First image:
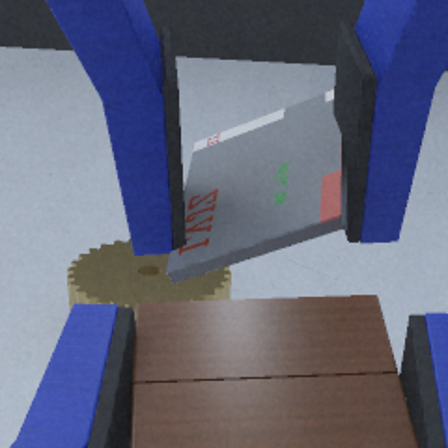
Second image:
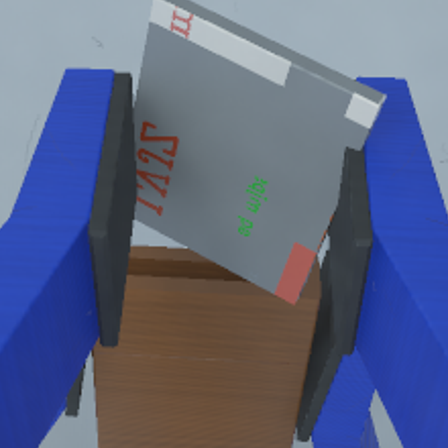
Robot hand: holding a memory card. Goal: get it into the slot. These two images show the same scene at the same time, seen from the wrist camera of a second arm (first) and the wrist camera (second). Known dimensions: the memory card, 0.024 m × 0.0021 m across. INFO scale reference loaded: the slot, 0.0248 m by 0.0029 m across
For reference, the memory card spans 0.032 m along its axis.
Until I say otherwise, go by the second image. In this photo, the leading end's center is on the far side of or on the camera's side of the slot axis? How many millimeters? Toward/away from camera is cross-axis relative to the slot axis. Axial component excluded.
4.3 mm to the camera's side

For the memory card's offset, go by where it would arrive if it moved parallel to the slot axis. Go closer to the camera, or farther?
Farther.

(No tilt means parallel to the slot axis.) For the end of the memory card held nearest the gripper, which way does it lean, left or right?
right

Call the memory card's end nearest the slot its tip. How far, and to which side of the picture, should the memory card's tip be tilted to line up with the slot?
8.3° to the right

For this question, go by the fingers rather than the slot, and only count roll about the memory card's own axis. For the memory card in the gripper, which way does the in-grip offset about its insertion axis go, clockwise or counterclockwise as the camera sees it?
clockwise

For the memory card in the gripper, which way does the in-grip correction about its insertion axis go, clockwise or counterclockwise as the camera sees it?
counterclockwise

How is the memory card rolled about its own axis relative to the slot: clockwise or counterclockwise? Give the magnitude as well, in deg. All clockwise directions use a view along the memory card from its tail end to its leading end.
25.1° clockwise

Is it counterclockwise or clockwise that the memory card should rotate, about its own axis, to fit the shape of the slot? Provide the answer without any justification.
counterclockwise

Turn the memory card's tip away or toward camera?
toward

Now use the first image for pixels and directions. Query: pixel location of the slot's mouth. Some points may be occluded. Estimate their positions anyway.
[257, 322]

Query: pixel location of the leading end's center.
[253, 251]

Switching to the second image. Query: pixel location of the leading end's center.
[206, 251]

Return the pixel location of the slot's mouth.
[205, 270]

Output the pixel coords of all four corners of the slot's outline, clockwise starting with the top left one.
[108, 256], [302, 267], [303, 284], [106, 273]

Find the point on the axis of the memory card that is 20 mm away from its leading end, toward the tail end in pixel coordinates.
[242, 133]

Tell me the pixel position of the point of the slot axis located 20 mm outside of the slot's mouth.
[212, 155]

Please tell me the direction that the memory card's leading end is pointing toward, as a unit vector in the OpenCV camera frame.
[-0.19, 0.66, 0.72]

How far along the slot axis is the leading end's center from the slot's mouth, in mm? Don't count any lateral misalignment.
8.7 mm

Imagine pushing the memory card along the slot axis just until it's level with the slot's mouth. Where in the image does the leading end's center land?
[204, 297]

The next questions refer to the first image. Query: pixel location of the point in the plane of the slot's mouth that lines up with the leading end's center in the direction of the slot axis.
[258, 293]

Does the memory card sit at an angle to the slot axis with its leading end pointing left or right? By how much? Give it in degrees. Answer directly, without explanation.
8.5° left

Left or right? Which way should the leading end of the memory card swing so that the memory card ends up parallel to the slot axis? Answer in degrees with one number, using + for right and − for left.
8.5
